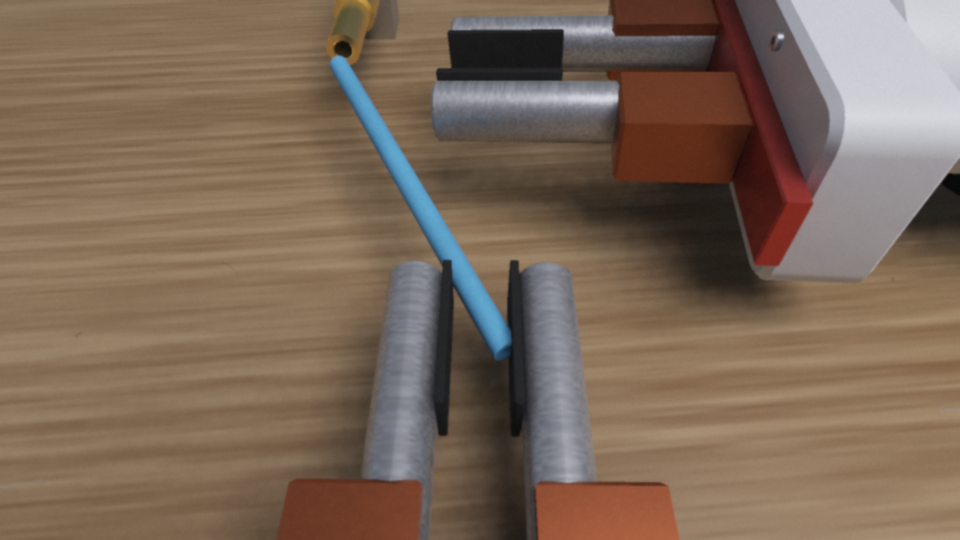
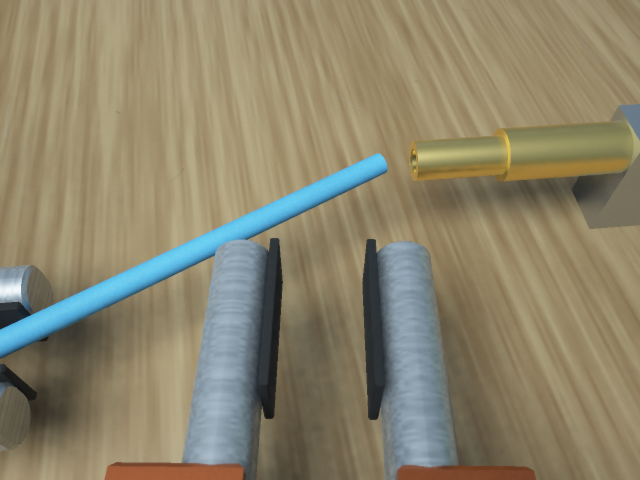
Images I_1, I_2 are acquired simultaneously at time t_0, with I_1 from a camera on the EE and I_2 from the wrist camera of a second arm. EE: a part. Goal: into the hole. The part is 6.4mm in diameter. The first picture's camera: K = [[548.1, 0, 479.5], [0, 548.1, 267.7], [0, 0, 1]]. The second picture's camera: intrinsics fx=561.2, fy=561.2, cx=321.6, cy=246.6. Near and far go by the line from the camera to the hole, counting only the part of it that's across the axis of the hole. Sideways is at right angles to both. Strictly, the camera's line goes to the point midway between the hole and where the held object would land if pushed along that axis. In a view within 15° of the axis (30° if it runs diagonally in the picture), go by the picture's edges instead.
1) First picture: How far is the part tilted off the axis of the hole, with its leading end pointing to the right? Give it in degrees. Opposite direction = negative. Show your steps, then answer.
Leading end at (338, 64)
50 mm back along its center line: (386, 147)
If it were straight, that would be at (309, 156)
The difference has a component of 69.9 px to the right
At about 3.48 px/mm, that's 69.9 / 3.48 = 20.1 mm
Its tail end leans asin(20.1 / 50) = 24° that way, so its leading end points to the left
So: -24
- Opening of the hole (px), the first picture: (343, 50)
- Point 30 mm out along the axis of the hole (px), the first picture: (328, 98)
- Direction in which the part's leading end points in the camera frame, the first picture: [-0.44, -0.71, 0.56]
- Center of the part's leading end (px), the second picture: (381, 163)
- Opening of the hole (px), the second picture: (413, 161)
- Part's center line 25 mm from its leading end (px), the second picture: (309, 197)
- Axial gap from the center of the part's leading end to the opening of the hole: 9.8 mm
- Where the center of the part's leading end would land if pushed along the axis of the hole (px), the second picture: (413, 161)
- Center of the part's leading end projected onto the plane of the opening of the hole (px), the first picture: (343, 50)

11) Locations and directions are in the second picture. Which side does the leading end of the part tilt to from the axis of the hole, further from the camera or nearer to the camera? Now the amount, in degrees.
18 degrees further
